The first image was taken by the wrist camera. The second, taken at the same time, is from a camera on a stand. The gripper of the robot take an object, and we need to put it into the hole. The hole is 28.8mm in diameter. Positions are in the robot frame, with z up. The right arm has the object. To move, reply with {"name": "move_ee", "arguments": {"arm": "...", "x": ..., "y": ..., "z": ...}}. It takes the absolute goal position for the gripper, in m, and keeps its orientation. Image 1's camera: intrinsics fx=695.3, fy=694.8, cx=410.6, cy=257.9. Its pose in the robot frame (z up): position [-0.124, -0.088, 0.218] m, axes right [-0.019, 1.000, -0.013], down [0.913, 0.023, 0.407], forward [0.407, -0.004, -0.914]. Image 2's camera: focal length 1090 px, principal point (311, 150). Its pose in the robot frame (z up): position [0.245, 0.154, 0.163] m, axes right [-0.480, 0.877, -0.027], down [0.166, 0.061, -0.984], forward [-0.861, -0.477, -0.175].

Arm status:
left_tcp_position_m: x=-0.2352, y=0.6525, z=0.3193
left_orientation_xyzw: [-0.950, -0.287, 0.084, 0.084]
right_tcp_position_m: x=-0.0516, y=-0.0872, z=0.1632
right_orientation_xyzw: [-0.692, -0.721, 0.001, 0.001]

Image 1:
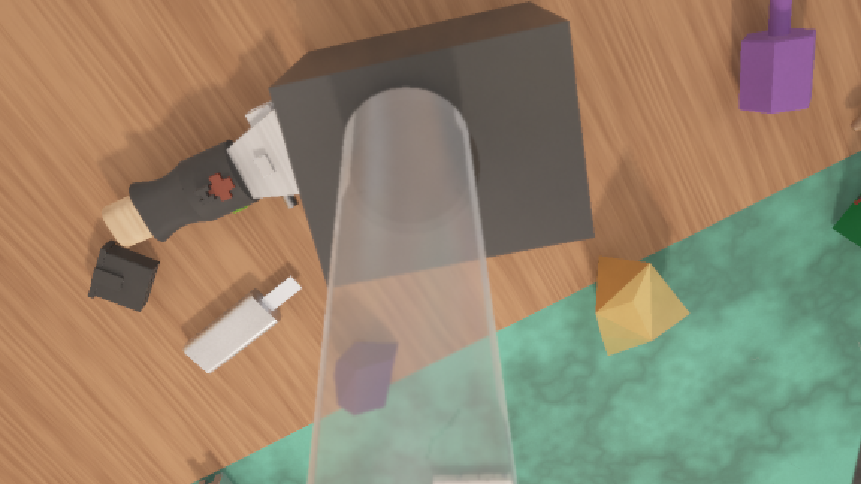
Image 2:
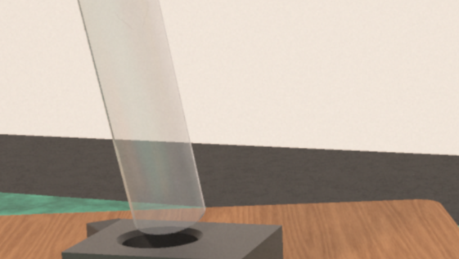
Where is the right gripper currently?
x=-0.0516, y=-0.0872, z=0.1632

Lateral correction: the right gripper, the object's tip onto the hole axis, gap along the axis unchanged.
{"name": "move_ee", "arguments": {"arm": "right", "x": -0.0434, "y": -0.0863, "z": 0.1632}}

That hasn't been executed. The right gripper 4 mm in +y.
{"name": "move_ee", "arguments": {"arm": "right", "x": -0.0516, "y": -0.0832, "z": 0.1632}}
